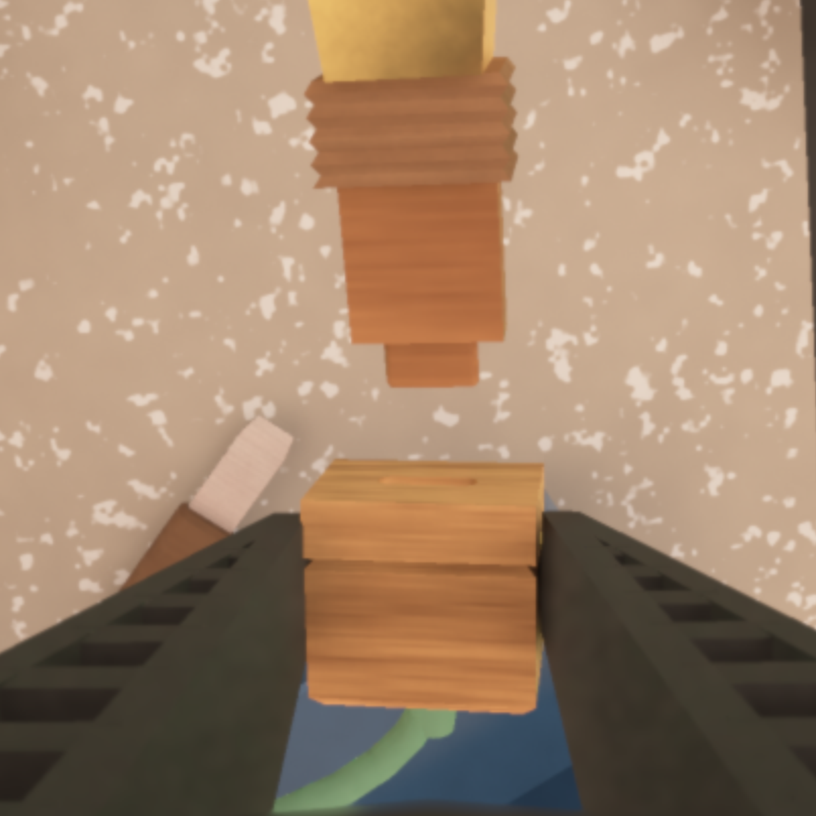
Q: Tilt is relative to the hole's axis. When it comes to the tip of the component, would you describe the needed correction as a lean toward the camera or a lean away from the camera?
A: Toward

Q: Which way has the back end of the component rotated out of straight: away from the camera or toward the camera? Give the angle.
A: Toward the camera, 9.8°

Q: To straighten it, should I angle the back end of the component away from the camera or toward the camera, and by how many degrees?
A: Away from the camera, 9.8 degrees

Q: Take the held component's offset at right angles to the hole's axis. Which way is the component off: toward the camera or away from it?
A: Toward the camera, 6 mm.

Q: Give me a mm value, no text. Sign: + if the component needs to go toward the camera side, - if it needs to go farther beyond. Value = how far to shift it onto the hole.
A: -6

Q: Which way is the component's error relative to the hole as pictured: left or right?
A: Right

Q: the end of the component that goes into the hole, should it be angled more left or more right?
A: left

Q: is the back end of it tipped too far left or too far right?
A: left

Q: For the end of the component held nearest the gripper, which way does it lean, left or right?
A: left
